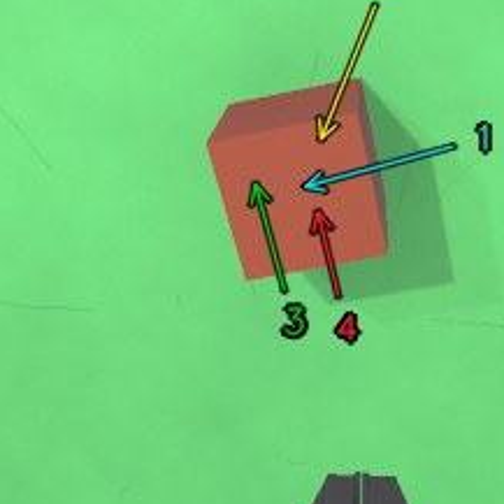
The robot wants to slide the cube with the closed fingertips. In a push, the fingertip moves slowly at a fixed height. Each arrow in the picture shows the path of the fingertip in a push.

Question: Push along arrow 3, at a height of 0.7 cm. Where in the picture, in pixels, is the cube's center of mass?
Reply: (304, 176)

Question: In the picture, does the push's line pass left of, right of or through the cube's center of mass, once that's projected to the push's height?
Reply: Left of it

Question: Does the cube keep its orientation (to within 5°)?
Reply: No
